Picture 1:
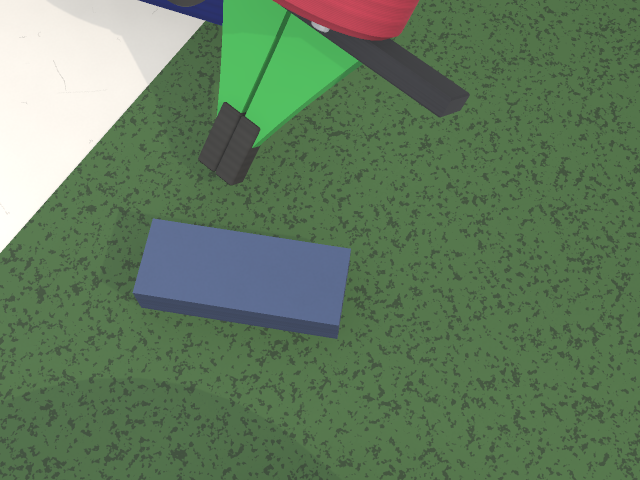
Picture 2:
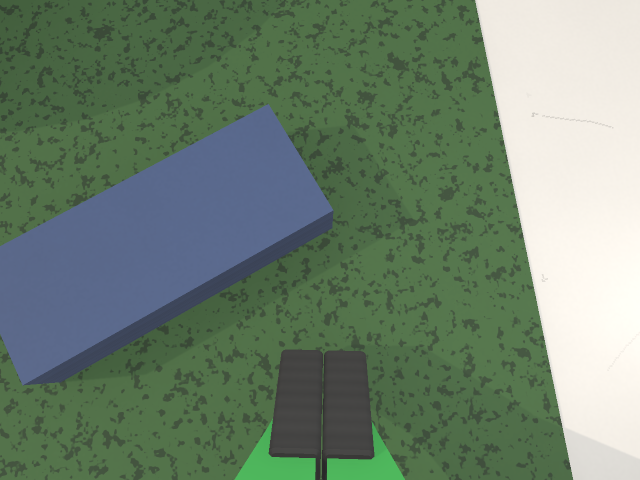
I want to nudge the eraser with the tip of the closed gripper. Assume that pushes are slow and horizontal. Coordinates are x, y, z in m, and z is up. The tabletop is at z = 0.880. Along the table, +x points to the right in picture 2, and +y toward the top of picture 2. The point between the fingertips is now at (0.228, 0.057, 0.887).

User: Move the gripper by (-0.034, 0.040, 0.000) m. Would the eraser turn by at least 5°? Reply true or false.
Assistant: true

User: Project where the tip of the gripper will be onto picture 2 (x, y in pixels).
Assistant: (151, 155)

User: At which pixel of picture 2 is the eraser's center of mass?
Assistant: (163, 244)
